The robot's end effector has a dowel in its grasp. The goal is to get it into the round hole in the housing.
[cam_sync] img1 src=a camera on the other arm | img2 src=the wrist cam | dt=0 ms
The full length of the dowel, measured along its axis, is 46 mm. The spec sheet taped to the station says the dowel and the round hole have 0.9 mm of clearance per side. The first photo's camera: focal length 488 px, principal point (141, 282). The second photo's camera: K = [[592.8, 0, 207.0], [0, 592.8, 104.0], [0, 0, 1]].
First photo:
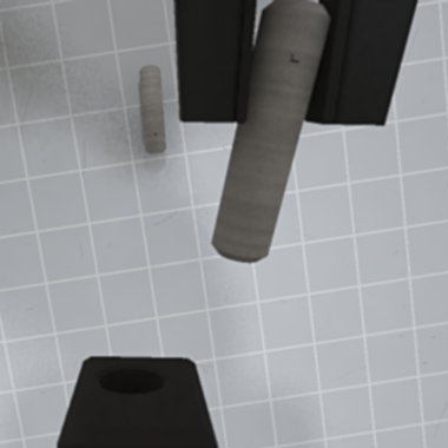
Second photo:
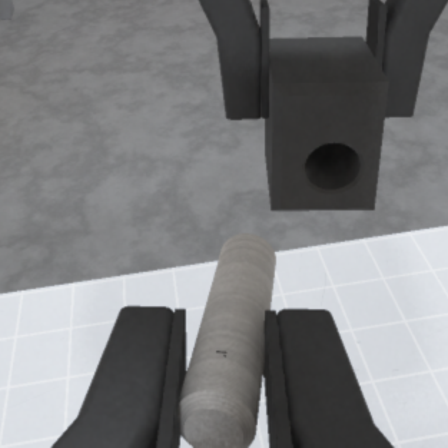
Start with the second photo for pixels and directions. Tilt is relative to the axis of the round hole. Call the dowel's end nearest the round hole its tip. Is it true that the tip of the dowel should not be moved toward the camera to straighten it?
No
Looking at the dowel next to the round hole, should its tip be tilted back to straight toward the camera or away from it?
Its tip should be tilted back toward the camera.
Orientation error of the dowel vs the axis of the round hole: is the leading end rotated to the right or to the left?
right
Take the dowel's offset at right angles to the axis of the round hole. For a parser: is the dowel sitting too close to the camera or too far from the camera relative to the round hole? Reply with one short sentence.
It is too far from the camera.
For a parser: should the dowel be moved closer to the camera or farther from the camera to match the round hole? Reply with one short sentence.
It should be moved closer to the camera.
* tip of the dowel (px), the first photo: (237, 255)
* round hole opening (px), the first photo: (131, 377)
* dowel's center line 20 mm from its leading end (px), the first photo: (261, 156)
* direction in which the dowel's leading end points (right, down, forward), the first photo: [-0.16, 0.92, 0.36]
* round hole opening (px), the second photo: (333, 168)
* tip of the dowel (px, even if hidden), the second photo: (248, 254)
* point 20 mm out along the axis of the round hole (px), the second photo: (347, 219)
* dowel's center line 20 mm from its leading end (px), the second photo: (236, 315)
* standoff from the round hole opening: 25 mm
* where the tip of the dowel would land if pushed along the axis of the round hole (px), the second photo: (245, 186)
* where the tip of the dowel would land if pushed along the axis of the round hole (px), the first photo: (230, 370)
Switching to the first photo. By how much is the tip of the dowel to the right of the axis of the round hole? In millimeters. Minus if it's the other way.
20
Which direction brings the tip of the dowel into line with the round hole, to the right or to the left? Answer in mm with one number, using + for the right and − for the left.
-20
